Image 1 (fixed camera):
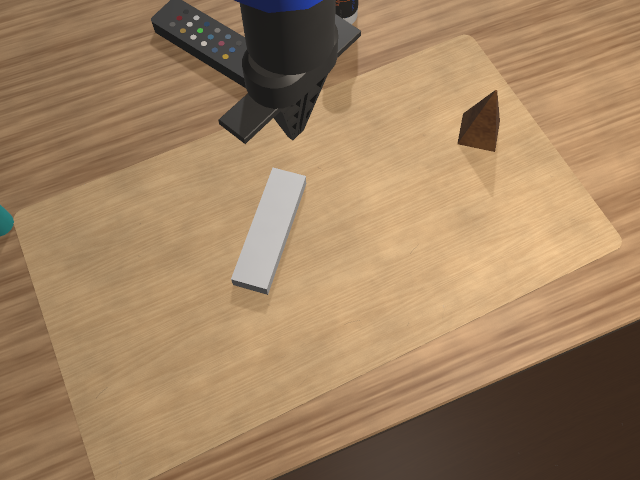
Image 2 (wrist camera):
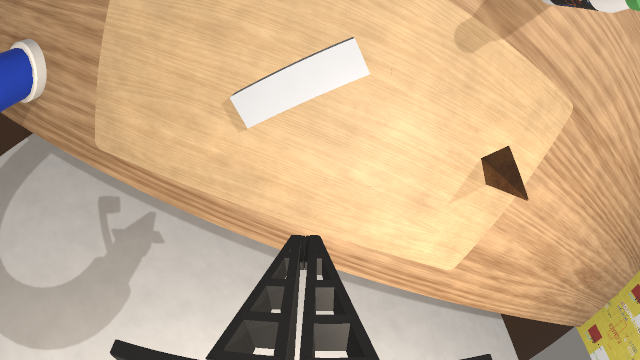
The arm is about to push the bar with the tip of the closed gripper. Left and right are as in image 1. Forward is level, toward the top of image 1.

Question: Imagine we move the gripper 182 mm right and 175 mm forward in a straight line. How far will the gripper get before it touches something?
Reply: All the way
